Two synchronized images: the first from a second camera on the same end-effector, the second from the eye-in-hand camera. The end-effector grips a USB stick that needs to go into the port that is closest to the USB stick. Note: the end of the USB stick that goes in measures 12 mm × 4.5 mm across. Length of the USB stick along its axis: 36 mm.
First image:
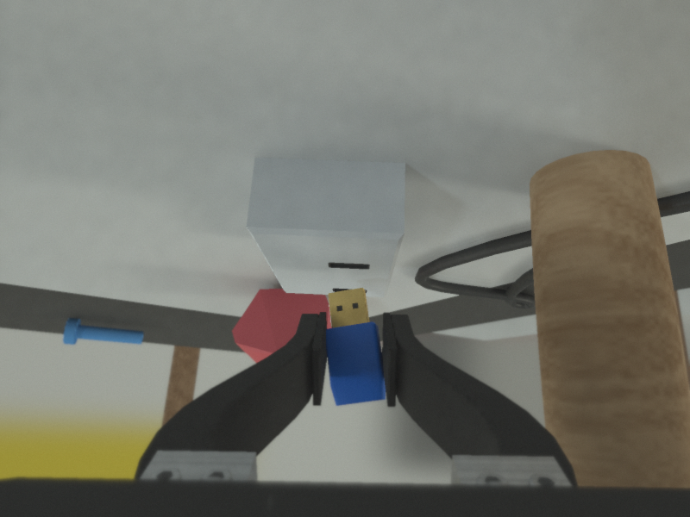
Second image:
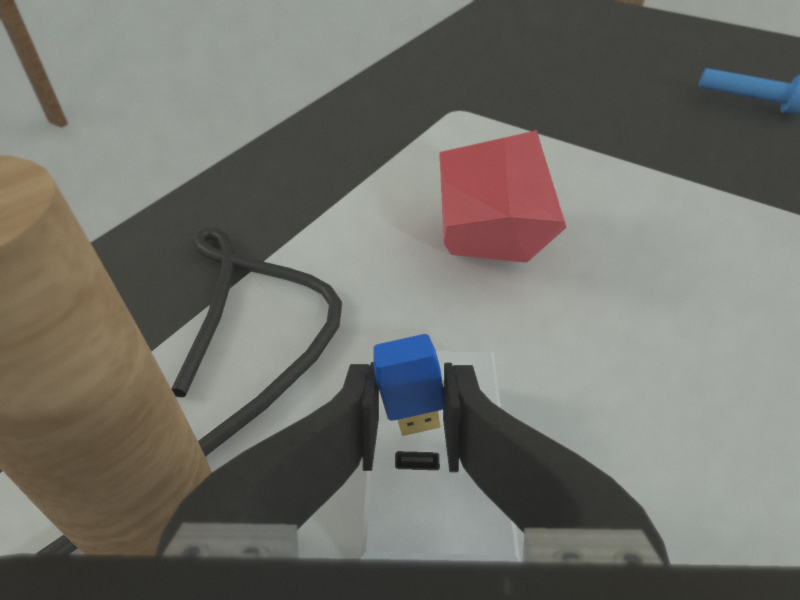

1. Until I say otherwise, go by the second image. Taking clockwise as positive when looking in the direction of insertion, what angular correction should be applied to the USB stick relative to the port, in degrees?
10°
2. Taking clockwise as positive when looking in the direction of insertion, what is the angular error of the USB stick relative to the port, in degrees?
-10°
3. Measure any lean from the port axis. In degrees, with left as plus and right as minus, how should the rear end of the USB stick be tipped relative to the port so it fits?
-10°
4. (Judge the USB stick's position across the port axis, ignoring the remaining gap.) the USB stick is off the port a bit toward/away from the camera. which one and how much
away, 7.9 mm
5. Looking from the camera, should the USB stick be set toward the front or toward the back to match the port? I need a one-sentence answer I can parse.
It should be set toward the front.
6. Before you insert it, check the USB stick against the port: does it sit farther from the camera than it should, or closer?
Farther
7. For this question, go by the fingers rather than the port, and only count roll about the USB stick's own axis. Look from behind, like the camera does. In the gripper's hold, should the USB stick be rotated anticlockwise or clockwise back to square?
It should be rotated clockwise by 10 degrees.
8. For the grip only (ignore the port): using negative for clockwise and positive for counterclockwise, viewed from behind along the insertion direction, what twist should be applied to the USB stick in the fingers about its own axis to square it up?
-10°
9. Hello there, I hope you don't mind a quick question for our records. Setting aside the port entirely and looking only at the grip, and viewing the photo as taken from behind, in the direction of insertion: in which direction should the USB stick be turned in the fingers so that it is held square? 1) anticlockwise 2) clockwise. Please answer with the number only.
2
